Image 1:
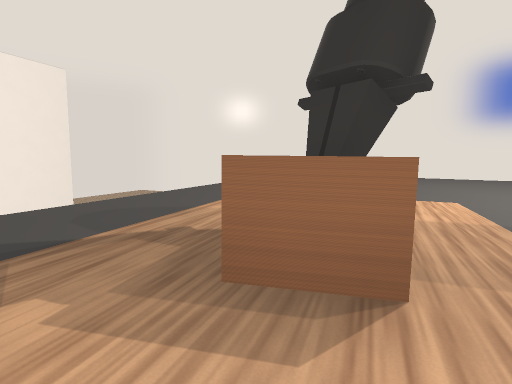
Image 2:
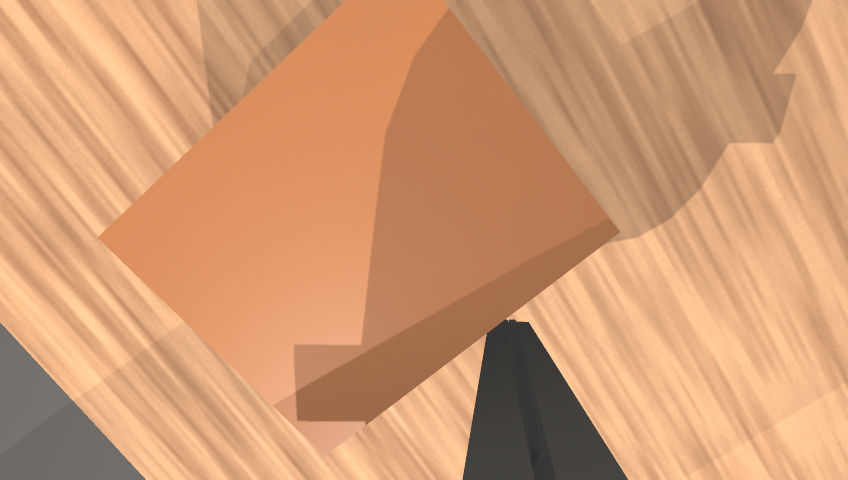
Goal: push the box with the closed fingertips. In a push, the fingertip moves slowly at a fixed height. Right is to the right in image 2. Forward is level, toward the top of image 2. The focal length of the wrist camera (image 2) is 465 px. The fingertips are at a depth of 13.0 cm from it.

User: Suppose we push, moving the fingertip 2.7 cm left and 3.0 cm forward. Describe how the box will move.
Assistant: It slides along with almost no turn.
